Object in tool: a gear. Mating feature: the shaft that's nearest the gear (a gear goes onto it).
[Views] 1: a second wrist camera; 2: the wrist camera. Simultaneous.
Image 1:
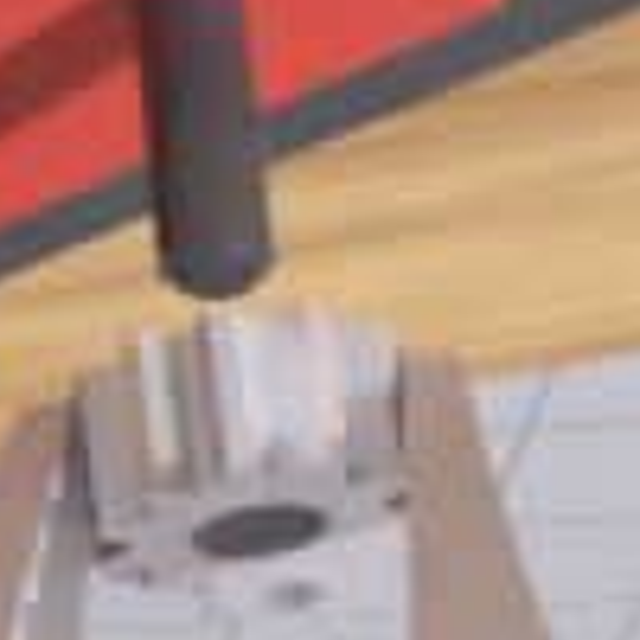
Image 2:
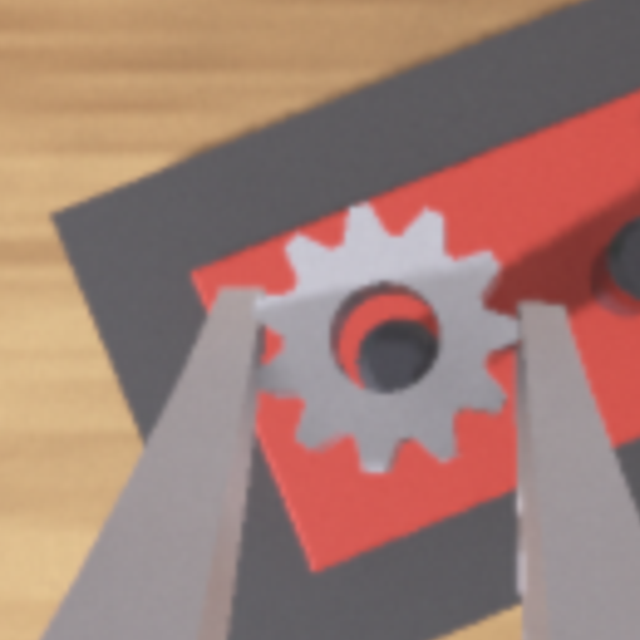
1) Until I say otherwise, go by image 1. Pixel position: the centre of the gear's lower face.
(237, 378)
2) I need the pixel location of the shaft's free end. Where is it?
(218, 280)
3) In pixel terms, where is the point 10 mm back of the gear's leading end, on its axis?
(255, 499)
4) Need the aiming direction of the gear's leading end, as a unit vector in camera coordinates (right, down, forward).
[-0.17, -0.90, 0.39]
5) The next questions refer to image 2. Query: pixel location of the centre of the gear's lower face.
(393, 347)
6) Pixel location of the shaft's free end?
(399, 360)
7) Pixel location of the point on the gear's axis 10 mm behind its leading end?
(386, 339)
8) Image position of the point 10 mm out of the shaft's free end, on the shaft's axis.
(397, 356)
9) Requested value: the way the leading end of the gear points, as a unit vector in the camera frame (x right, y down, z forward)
[-0.02, 0.07, 1.00]
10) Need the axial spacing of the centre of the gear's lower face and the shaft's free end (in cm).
0.80 cm
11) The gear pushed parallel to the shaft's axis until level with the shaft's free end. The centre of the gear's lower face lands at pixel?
(394, 351)
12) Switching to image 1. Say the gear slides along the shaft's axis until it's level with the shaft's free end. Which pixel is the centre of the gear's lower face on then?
(227, 285)
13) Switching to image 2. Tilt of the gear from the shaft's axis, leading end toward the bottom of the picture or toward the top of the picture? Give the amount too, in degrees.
down, 1°
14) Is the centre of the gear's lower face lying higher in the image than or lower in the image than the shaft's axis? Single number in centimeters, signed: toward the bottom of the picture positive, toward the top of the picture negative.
-0.10
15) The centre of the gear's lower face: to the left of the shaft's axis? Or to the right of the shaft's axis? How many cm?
left, 0.05 cm
